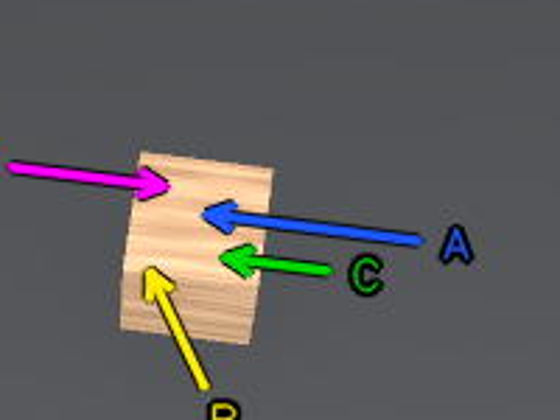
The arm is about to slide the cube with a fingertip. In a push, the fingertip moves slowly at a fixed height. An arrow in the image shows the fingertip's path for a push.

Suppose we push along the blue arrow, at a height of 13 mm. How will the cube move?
It slides, and turns counterclockwise by about 40° (seen from above).
